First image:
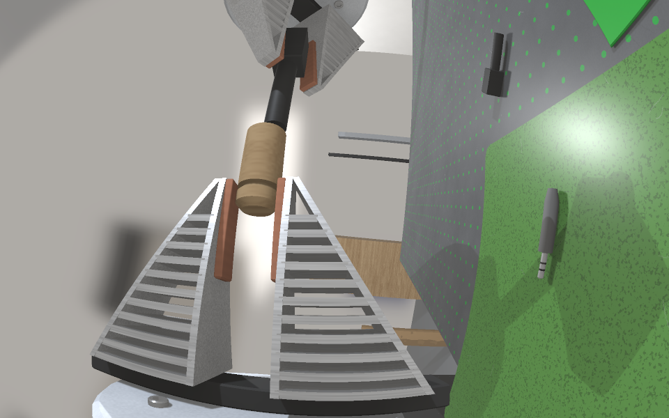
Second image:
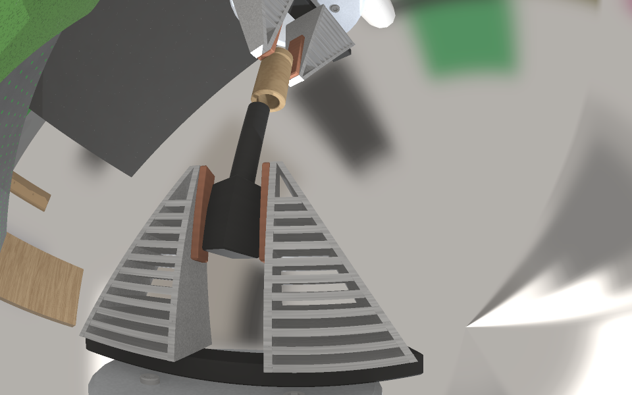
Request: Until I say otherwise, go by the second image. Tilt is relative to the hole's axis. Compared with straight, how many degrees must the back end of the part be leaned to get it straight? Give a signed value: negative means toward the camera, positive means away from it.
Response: +2°
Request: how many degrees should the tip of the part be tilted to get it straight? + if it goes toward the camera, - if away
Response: +2°
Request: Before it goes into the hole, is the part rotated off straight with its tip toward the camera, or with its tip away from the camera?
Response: It's rotated with its tip away from the camera.
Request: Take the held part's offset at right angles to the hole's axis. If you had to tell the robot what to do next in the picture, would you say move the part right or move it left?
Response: I'd say move it right.
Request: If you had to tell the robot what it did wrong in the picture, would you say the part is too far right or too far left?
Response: I'd say it's too far left.
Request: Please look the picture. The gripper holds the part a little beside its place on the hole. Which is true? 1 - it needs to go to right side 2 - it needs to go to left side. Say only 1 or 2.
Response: 1
